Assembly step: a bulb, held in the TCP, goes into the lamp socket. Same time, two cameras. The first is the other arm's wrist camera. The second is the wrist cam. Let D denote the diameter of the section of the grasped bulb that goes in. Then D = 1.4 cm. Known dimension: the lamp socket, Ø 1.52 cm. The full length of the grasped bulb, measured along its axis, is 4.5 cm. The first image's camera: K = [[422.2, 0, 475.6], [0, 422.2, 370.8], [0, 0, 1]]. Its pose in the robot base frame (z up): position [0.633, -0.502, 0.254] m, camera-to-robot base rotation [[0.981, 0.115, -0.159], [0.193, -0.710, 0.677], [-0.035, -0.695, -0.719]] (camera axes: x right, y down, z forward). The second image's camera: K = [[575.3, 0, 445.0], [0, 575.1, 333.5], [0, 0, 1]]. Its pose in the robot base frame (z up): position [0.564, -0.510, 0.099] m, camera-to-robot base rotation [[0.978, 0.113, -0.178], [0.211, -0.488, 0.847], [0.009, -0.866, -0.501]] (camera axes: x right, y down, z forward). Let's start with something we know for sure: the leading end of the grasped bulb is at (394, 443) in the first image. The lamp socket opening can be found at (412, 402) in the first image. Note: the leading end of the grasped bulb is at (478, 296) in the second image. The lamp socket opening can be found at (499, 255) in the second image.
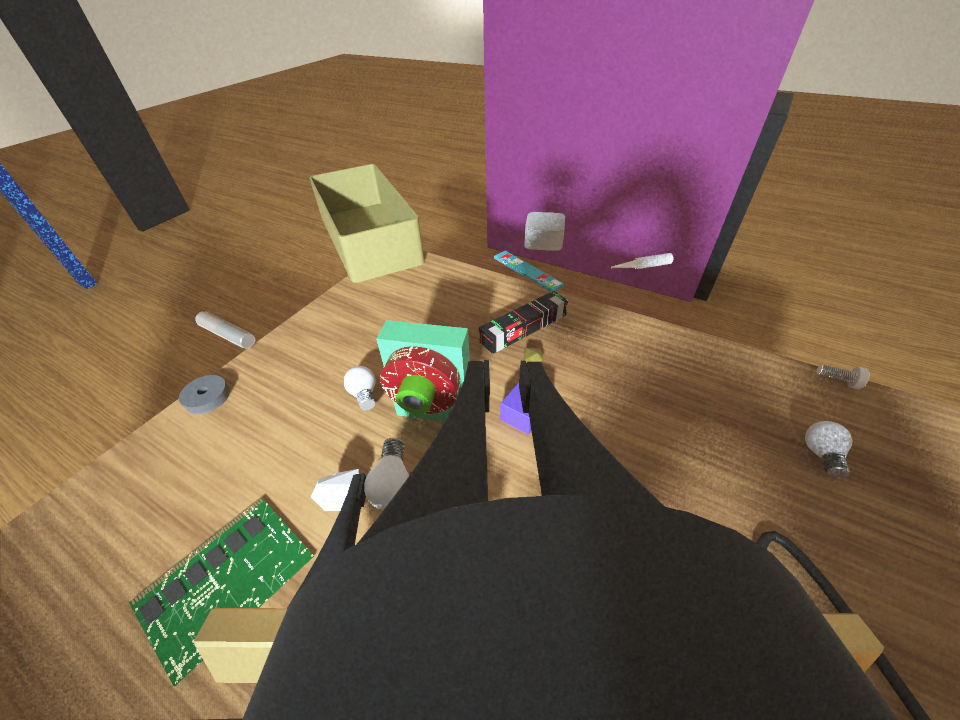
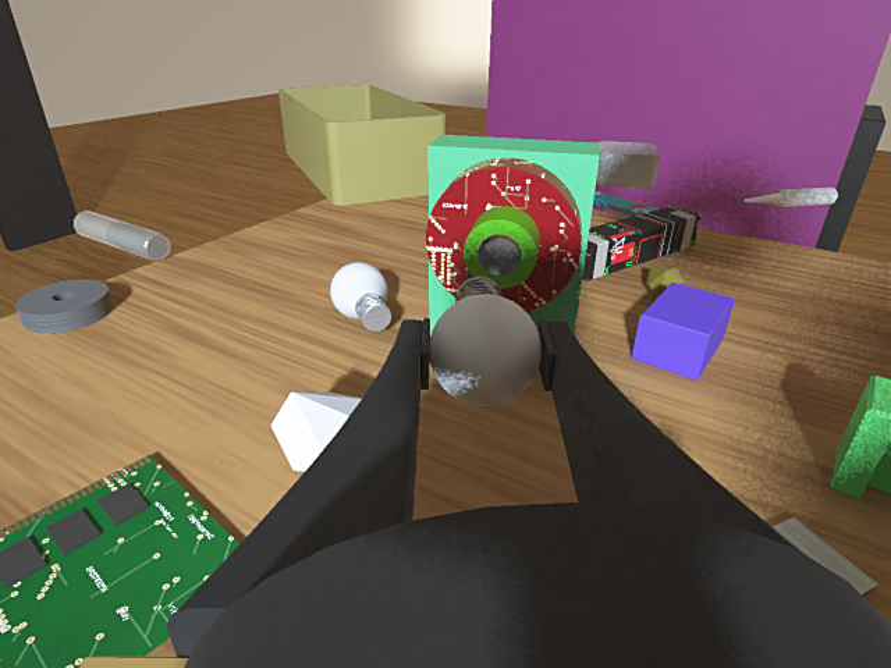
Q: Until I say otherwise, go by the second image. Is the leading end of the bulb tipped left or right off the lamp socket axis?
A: left
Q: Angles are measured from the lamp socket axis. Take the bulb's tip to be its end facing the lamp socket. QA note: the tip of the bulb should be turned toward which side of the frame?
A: Right
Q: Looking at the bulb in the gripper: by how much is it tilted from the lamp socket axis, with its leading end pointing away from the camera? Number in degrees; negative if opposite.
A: 4.0
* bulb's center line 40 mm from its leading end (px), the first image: (385, 499)
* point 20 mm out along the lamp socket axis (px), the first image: (404, 424)
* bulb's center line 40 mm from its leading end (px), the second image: (486, 370)
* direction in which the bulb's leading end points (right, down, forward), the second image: [0.00, -0.49, 0.87]
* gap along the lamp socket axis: 3.65 cm
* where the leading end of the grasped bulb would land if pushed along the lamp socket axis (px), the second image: (495, 251)
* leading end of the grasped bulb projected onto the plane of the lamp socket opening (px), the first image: (410, 401)
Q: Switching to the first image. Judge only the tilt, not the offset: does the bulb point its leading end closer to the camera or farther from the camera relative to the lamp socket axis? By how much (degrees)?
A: farther, 5.2°
